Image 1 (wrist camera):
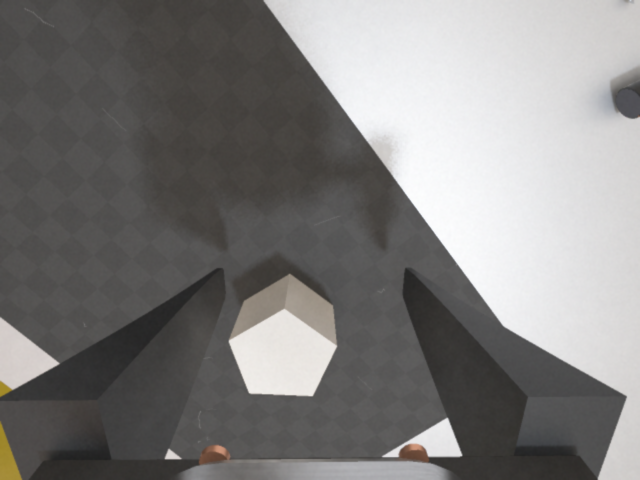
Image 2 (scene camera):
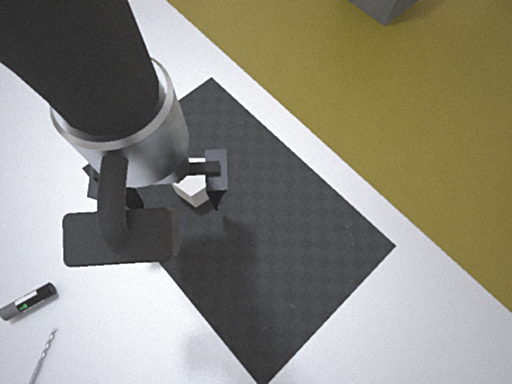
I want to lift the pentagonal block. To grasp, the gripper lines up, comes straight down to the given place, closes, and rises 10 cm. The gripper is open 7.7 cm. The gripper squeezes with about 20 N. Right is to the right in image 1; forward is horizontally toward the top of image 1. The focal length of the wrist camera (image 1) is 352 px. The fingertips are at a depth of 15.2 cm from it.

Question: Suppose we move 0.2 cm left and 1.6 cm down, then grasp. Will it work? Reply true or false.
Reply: false

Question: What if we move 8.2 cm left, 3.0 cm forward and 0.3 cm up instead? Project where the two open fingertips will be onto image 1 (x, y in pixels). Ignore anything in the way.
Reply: (7, 215) and (204, 216)

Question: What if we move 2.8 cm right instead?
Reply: (289, 281) and (467, 280)

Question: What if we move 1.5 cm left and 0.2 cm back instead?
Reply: (189, 285) and (368, 285)
